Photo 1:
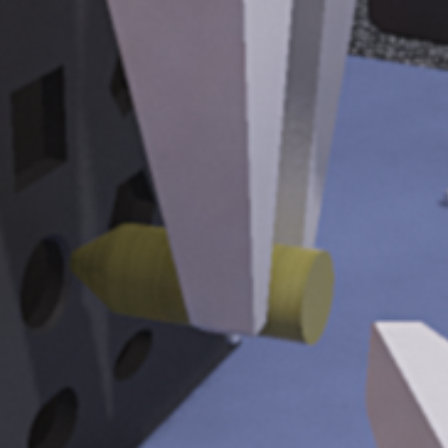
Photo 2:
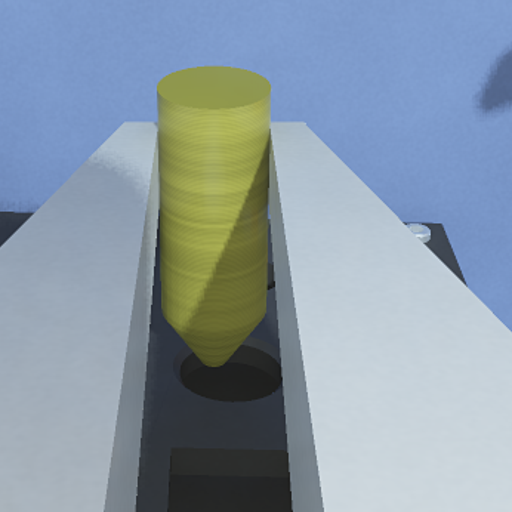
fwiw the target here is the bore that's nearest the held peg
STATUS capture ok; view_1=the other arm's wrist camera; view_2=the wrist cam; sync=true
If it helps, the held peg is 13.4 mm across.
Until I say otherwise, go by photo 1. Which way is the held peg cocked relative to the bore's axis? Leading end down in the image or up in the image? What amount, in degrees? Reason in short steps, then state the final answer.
Leading end at (74, 261)
30 mm back along its center line: (262, 289)
If it were straight, that would be at (260, 297)
The difference has a component of 8.8 px up in the image
At about 7.1 px/mm, that's 8.8 / 7.1 = 1.2 mm
Its back end leans asin(1.2 / 30) = 2° that way, so its leading end points down in the image
Answer: Down, 2°
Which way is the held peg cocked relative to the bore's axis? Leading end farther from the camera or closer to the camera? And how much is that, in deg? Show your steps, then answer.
If it were straight, the held peg would be seen about 63° from end-on
It's seen about 63° from end-on
Its back end leans 63 - 63 = 0°
Answer: 0°
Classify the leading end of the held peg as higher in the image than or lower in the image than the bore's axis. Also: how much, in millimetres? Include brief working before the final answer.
Leading end at (74, 261), bore at (47, 284)
Gap along the axis ≈ 3.6 mm
Pushed straight in, it lands at (54, 257)
Its miss has a component of 28.6 px up in the image
Scale that way ≈ 6.64 px/mm
Offset = 28.6 / 6.64 = 4.3 mm
Answer: Higher, 4.3 mm
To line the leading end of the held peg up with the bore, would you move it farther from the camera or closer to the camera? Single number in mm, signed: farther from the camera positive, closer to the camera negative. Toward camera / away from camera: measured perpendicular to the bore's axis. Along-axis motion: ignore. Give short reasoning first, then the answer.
Photo 1: leading end at (74, 261), bore at (47, 284)
Photo 2: leading end at (213, 358), bore at (231, 366)
Let g be the gap along the axis, d the offset away from photo 1's camera, and s the offset downward in photo 1
s ≈ -4.3 mm
In photo 1 it looks 3.4 mm out along the axis: 0.88 g + 0.47 d + 0.01 s = 3.4
In photo 2 it looks -2.3 mm across the axis (right is positive): -0.9 d + 0.43 s = -2.3
Solving: g = 3.6 mm, d = 0.5 mm
Answer: -0.5
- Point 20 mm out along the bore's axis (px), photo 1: (166, 309)
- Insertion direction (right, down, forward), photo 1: [-0.87, -0.19, 0.45]
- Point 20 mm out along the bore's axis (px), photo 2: (237, 234)
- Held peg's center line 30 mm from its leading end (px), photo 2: (213, 150)
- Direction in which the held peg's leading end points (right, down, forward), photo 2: [0.00, 0.92, 0.40]
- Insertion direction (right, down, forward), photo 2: [-0.03, 0.93, 0.37]
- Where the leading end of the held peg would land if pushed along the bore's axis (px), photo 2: (213, 381)
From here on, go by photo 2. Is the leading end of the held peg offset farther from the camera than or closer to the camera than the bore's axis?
Closer
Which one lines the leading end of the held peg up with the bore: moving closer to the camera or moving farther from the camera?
Farther
